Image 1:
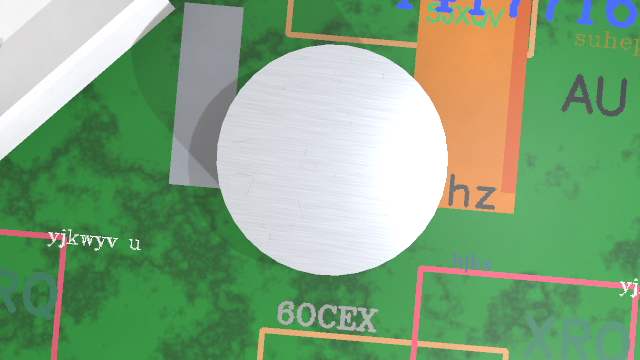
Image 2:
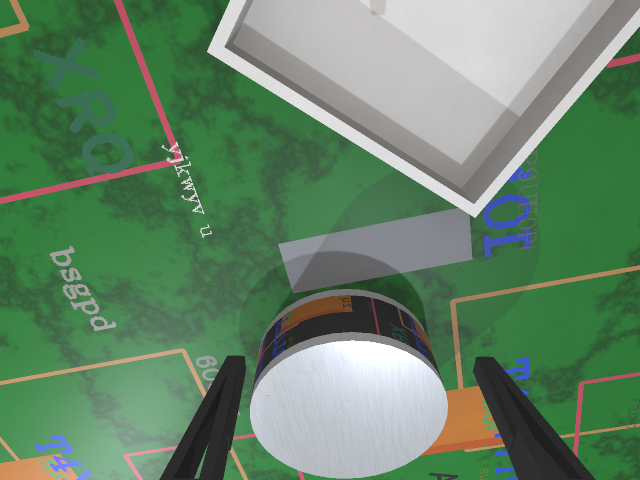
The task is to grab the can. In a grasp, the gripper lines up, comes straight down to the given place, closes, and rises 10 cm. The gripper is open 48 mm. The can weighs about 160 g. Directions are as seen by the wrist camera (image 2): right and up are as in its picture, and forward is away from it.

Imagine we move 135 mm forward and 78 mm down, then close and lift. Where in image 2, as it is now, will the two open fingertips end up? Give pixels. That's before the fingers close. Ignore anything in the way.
(289, 438) and (381, 438)

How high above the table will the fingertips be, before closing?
13 mm

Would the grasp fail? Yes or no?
Yes

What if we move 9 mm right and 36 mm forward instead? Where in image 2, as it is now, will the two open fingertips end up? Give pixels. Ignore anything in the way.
(296, 329) and (460, 330)

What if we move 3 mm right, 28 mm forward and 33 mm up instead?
(273, 214) and (448, 216)

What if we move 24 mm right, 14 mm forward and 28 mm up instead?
(356, 232) and (554, 233)
